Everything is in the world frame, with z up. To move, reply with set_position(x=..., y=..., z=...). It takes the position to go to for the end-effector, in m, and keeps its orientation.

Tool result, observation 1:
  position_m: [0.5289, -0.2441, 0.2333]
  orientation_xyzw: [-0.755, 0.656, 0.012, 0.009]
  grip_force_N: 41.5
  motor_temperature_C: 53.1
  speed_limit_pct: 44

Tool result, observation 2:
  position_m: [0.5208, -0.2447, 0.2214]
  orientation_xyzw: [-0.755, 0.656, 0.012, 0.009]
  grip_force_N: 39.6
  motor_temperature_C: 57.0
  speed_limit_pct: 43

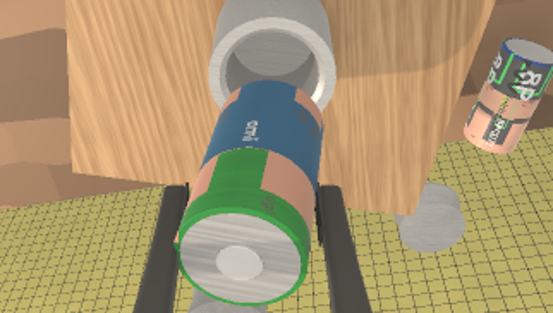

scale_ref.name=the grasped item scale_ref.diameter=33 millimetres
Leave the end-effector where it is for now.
set_position(x=0.5208, y=-0.2447, z=0.2214)
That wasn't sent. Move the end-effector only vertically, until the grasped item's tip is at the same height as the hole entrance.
set_position(x=0.5208, y=-0.2447, z=0.1896)
